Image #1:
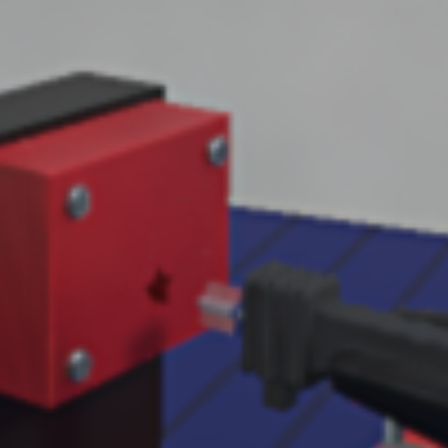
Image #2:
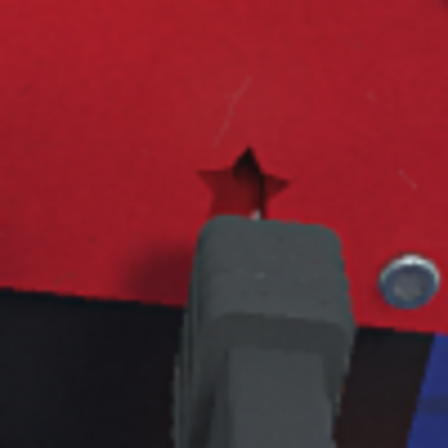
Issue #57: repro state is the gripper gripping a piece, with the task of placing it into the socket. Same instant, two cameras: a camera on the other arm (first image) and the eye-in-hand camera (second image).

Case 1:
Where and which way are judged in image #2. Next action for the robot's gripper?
It's lined up and straight, so push it straight in.
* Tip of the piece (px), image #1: [208, 302]
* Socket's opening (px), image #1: [158, 289]
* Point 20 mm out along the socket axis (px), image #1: [259, 316]
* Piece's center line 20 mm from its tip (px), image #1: [314, 332]
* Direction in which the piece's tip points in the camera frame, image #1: [-0.77, -0.18, 0.61]
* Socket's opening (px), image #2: [241, 191]
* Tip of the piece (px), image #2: [247, 252]
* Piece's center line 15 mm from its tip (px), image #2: [258, 360]
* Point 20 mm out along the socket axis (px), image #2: [255, 321]
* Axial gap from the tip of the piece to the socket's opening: 10.0 mm
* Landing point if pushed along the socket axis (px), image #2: [241, 191]
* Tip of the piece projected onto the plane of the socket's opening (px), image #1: [158, 289]
